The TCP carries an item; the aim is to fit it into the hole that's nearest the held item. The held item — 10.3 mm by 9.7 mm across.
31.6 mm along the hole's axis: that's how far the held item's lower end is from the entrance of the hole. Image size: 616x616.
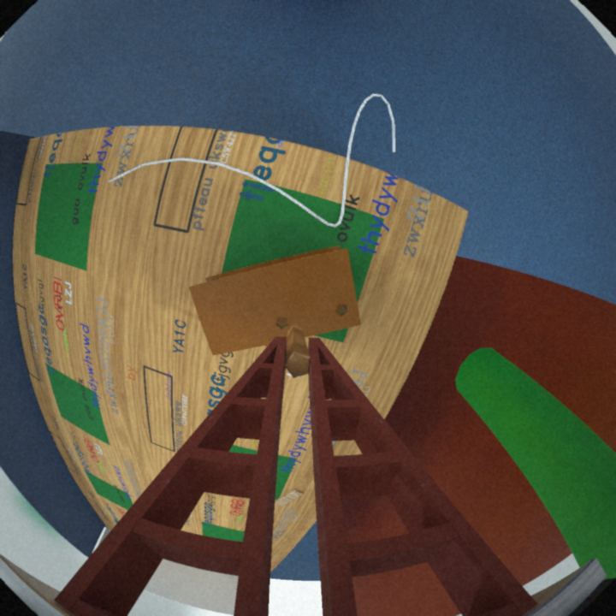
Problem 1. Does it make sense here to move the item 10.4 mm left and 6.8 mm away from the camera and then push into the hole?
Not yet. Swing the item's rear end 14.2° away from the camera, pivoting on its tip. Roll it 14.5° counterclockwise, as seen from its rear end. Then make that move, and guide it straight in.
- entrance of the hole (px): (282, 323)
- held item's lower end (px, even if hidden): (295, 331)
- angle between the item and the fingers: 14.2°
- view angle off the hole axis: 21.0°
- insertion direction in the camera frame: [-0.03, -0.30, 0.95]
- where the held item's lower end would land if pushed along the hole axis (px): (296, 316)
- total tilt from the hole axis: 14.2°
